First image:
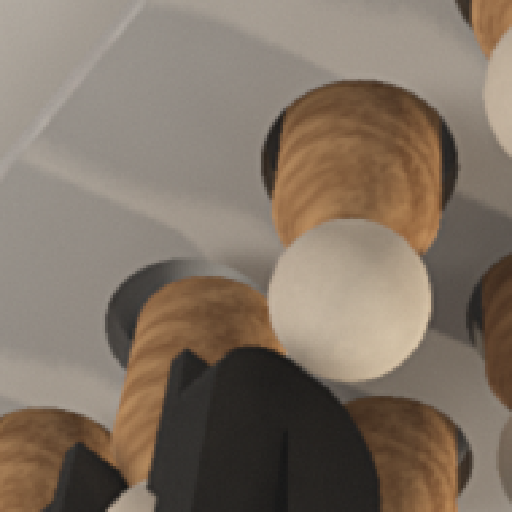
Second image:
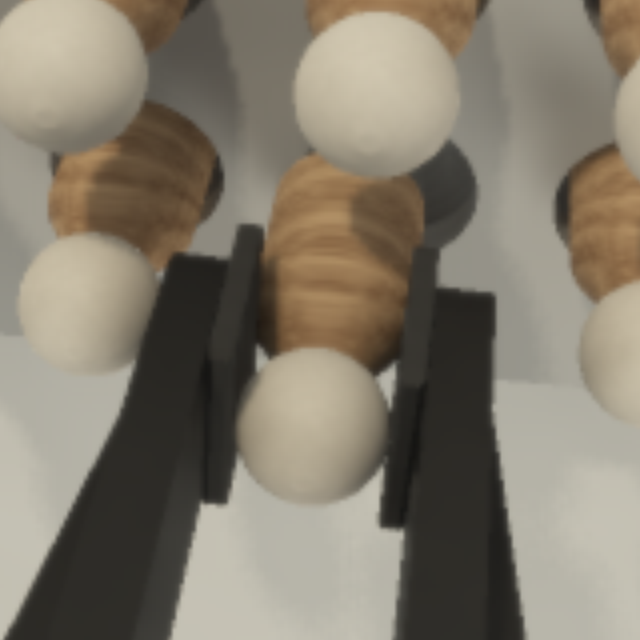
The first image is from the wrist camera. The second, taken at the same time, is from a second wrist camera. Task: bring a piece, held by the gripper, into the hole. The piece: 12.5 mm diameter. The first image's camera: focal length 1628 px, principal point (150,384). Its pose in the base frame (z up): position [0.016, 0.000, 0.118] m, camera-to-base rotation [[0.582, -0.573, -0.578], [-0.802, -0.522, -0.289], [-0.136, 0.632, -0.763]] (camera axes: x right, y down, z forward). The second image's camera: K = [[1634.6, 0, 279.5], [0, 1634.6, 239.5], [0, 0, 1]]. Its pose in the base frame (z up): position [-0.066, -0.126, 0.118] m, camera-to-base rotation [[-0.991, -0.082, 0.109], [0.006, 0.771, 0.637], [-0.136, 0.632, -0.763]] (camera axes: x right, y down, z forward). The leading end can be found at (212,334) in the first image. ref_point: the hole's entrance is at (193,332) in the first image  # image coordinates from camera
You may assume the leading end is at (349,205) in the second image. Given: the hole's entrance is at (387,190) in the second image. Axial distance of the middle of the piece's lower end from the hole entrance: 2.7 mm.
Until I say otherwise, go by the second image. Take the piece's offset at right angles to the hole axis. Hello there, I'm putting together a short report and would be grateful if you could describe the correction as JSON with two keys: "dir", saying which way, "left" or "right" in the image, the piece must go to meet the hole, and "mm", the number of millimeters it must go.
{"dir": "right", "mm": 2.9}
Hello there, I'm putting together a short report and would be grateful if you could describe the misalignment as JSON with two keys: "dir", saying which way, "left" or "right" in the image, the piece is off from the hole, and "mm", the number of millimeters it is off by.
{"dir": "left", "mm": 2.9}
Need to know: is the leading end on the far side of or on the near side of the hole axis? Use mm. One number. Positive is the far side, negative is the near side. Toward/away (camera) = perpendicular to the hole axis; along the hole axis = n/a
0.0
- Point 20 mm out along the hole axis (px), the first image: (162,493)
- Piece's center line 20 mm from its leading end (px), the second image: (321,372)
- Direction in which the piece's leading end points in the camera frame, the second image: [0.14, -0.63, 0.76]
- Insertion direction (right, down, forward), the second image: [0.14, -0.63, 0.76]
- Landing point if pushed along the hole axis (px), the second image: (353,185)
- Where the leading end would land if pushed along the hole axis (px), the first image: (216,314)
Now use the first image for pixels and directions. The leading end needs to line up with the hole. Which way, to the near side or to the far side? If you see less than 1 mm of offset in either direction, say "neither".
Far side
